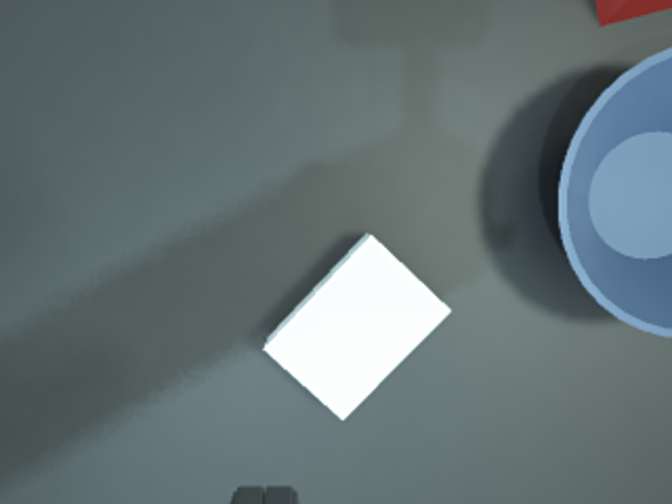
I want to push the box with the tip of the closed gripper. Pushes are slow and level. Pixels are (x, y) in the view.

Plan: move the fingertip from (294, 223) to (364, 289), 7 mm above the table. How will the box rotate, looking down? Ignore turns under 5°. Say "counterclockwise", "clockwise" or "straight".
clockwise
